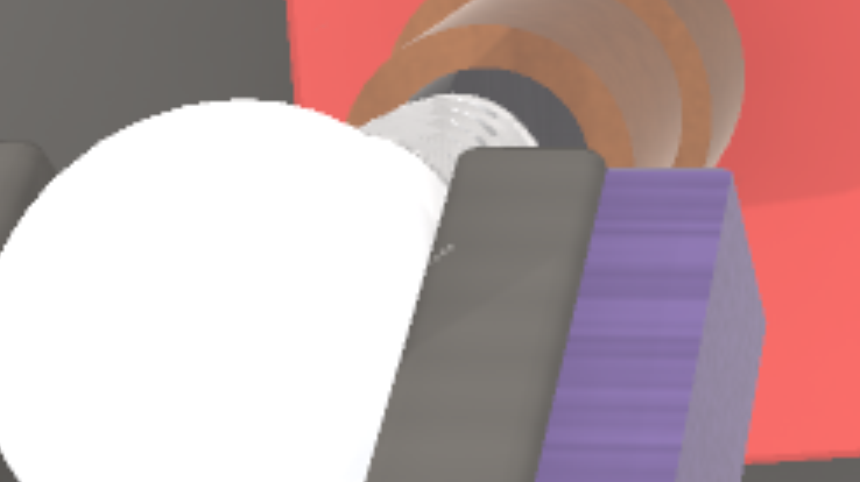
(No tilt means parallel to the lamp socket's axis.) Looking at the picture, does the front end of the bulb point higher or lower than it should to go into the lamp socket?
lower
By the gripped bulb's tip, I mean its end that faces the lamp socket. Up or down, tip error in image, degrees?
Down 2.0°
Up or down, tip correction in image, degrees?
Up 2.0°
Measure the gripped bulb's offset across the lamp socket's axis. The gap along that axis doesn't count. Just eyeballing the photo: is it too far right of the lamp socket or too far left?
It's too far left.
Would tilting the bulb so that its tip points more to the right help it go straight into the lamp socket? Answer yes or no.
no
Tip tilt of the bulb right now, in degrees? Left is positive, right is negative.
-8.1°
